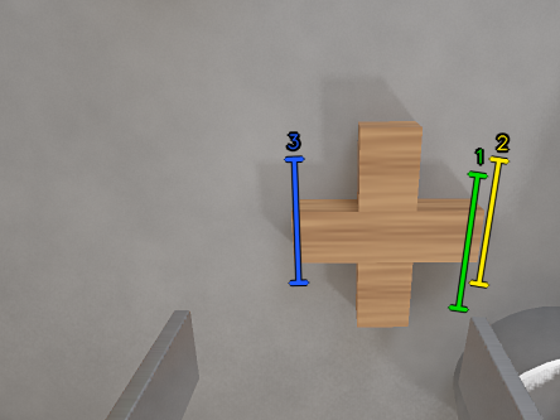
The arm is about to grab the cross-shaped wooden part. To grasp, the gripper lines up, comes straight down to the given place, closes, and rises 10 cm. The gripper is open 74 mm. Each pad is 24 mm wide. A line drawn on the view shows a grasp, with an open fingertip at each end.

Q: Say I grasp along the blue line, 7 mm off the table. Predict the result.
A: It's held firmly, and lifts cleanly.
